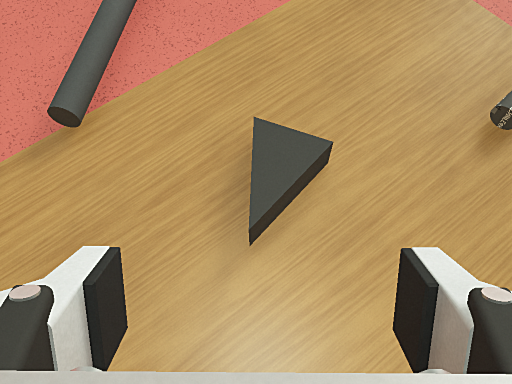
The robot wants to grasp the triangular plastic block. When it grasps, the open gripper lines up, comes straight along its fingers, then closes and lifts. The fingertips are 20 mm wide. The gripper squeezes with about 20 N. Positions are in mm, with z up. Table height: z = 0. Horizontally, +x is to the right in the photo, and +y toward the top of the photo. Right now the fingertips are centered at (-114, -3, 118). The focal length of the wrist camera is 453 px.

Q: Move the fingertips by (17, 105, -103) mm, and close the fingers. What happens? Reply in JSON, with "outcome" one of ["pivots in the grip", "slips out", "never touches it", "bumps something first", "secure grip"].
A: {"outcome": "secure grip"}

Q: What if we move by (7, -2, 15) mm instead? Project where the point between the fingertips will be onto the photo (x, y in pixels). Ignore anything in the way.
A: (296, 276)

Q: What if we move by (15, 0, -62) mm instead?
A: (304, 339)

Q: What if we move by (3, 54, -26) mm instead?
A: (267, 147)
